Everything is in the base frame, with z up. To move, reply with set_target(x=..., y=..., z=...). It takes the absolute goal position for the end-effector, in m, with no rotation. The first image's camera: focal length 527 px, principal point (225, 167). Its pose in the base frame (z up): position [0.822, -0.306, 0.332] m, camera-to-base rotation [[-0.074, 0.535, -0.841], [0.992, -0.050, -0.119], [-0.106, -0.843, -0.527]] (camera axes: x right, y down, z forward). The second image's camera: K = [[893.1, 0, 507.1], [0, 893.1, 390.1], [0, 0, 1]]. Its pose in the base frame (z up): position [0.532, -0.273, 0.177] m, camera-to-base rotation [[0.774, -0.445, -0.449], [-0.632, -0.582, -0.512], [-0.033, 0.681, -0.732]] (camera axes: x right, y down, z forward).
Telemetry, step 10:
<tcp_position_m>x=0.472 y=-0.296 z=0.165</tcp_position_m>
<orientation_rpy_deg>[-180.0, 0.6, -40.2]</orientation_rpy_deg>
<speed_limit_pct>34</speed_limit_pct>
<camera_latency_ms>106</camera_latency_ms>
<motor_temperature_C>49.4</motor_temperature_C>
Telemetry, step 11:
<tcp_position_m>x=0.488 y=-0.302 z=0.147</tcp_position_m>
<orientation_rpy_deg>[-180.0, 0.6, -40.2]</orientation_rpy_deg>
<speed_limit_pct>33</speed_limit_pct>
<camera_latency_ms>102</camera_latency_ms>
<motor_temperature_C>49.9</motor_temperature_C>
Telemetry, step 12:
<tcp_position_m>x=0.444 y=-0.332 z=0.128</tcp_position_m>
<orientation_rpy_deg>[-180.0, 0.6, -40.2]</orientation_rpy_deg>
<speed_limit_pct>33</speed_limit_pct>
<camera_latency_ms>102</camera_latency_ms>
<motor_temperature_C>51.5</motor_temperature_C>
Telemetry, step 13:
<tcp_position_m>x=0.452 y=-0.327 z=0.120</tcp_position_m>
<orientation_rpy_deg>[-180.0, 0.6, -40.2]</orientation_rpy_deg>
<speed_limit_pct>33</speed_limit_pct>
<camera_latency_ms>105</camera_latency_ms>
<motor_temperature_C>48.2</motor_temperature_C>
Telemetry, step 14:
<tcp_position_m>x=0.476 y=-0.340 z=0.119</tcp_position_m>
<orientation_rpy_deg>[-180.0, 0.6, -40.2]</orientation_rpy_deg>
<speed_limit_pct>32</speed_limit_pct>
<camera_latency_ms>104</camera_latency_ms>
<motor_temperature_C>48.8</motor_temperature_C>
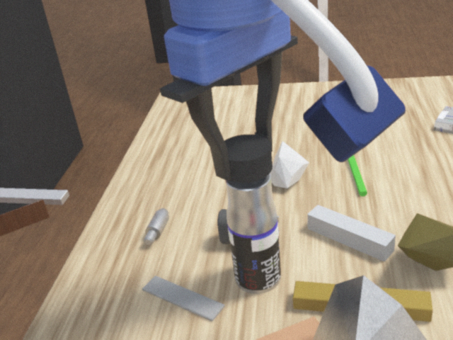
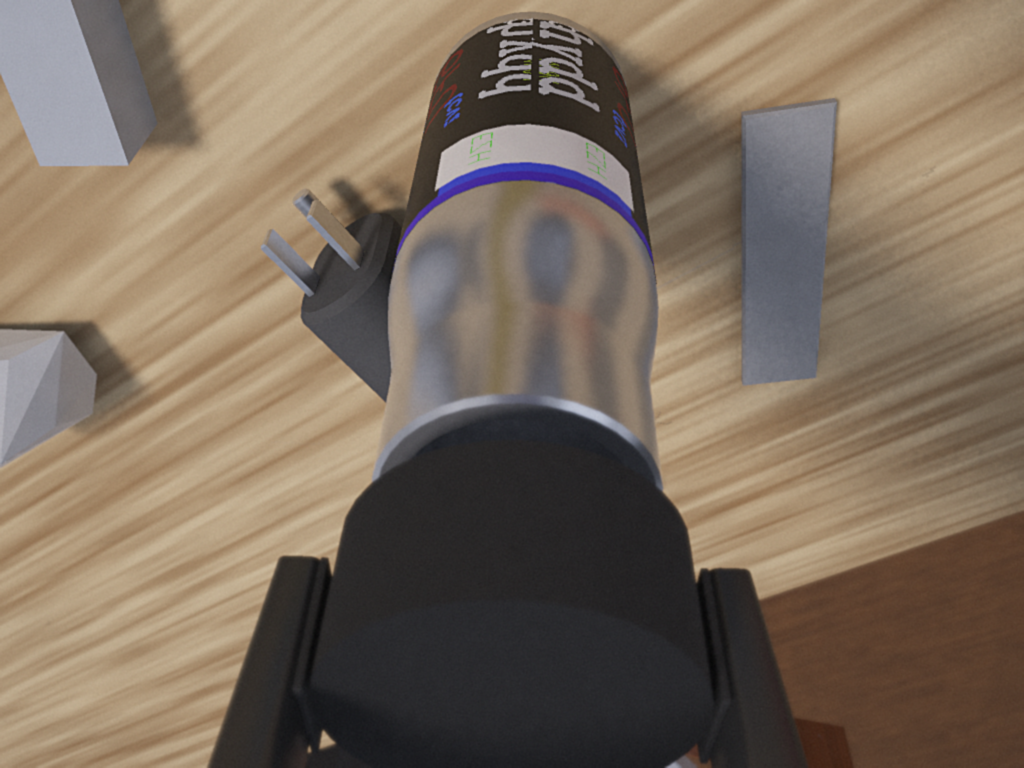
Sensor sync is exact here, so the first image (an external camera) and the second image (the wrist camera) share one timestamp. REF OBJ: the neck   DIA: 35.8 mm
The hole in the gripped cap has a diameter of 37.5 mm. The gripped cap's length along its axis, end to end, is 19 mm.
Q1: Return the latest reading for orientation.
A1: [-180.0, 0.6, -40.2]
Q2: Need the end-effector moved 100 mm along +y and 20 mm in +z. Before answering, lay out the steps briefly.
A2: Now at x=0.476 y=-0.340 z=0.119
Move by x=0.000 y=0.100 z=0.020
x: 0.476 + 0.000 = 0.476
y: -0.340 + 0.100 = -0.240
z: 0.119 + 0.020 = 0.139
Answer: set_target(x=0.476, y=-0.240, z=0.139)
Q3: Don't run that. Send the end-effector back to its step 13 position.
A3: set_target(x=0.452, y=-0.327, z=0.120)
